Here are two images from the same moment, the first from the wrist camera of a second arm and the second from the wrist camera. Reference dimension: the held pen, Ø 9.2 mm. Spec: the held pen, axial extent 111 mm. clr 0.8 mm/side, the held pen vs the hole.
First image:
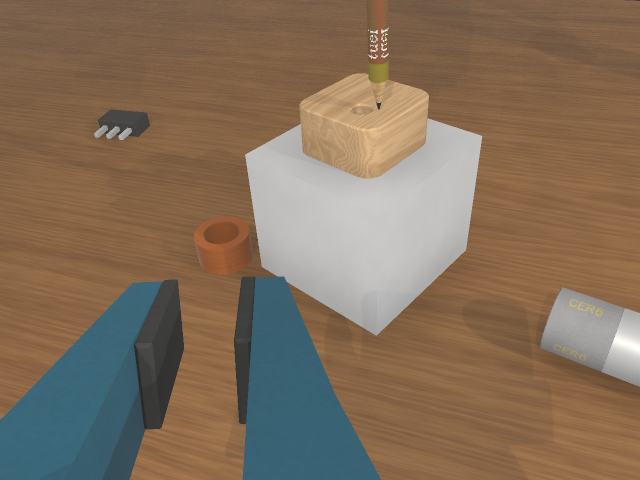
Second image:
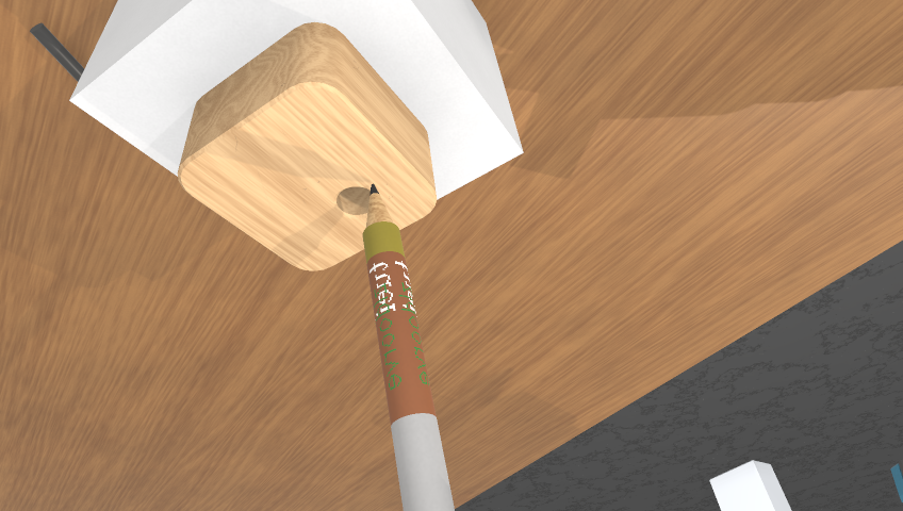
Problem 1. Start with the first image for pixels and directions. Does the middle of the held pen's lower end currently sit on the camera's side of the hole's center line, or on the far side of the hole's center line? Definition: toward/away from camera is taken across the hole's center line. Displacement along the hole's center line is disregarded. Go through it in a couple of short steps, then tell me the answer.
The first image: leading end at [378, 108], hole at [361, 109]
The second image: leading end at [372, 185], hole at [356, 203]
Let g be the gap along the axis, d the offset away from the first image's camera, and s the offset to the right in the first image
s ≈ 8.5 mm
In the first image it looks -0.1 mm out along the axis: 0.9 g + 0.44 d - 0.01 s = -0.1
In the second image it looks 4.3 mm across the axis (right is positive): -0.97 d + 0.24 s = 4.3
Solving: g = 1.1 mm, d = -2.3 mm
Final answer: camera's side
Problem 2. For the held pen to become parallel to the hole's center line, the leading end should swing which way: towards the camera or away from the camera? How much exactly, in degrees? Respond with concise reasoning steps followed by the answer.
If it were straight, the held pen would be seen about 64° from end-on
It's seen about 58° from end-on
Its rear end leans 64 - 58 = 6° towards the camera, so its leading end points away from the camera
Final answer: towards, 6 deg
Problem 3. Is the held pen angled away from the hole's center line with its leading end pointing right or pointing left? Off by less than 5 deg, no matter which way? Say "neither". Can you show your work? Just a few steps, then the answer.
Leading end at [378, 108]
50 mm back along its center line: [377, 7]
If it were straight, that would be at [380, 3]
The difference has a component of 2.9 px left
At about 2.32 px/mm, that's 2.9 / 2.32 = 1.2 mm
Its rear end leans asin(1.2 / 50) = 1° that way, so its leading end points right
Final answer: neither
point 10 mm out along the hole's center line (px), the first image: [361, 90]
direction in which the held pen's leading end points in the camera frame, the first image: [0.08, 0.71, 0.70]
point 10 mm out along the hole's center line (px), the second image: [356, 230]
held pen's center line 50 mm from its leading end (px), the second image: [401, 352]
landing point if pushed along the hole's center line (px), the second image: [372, 182]
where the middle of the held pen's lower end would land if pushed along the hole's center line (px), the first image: [378, 111]
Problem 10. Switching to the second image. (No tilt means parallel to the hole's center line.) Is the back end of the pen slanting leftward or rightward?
It slants rightward.
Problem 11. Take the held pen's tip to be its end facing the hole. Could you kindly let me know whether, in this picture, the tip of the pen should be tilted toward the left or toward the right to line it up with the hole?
The tip should be tilted toward the right.
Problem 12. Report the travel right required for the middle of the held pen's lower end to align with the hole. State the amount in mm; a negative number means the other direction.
-4.5
